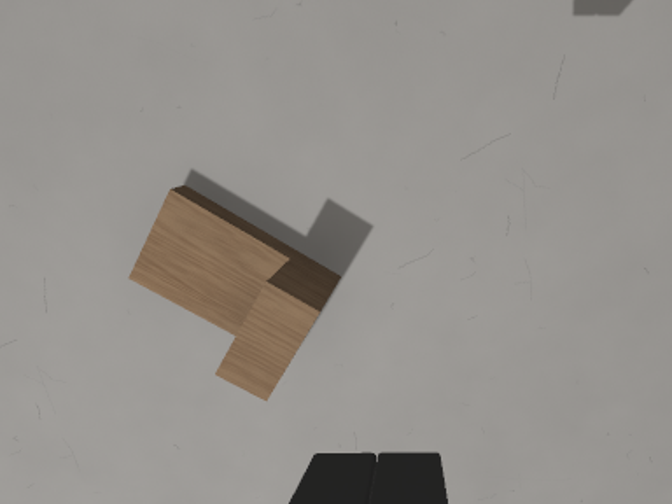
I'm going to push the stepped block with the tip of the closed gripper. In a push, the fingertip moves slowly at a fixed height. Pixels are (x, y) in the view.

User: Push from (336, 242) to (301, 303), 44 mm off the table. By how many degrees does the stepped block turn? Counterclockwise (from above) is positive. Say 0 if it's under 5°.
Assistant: -17

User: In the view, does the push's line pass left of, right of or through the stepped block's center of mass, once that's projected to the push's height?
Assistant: Right of it

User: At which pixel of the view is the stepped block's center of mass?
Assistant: (254, 297)

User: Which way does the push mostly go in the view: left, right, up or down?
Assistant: down
